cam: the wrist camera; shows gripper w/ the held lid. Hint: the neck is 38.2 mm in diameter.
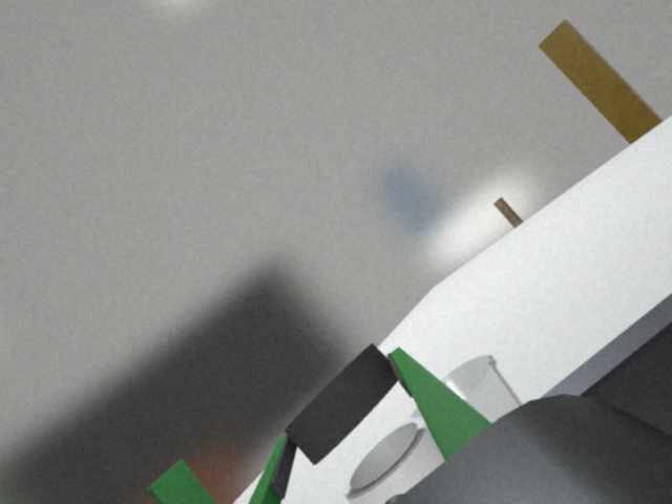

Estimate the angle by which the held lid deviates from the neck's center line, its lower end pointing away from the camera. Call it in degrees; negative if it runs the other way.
-8.0
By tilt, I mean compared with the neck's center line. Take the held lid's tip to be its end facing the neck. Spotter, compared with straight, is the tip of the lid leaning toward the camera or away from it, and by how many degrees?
Toward the camera, 8.0°
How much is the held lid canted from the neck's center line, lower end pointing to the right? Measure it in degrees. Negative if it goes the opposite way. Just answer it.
+3.1
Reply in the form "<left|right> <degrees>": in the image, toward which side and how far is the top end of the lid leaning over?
left 3.1
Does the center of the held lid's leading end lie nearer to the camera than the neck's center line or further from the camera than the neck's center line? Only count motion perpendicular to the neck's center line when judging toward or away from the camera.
nearer
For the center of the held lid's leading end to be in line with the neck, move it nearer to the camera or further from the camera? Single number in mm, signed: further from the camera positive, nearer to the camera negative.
+9.9
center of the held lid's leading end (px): (359, 418)
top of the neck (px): (383, 454)
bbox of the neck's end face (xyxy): [344, 417, 423, 495]
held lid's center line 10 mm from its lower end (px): (338, 395)
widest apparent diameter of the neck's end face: 107 px
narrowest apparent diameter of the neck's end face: 30 px
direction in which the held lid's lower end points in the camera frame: [0.69, 0.69, -0.21]
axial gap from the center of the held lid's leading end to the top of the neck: 16.7 mm
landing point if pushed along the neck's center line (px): (392, 458)
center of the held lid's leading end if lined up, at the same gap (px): (352, 416)
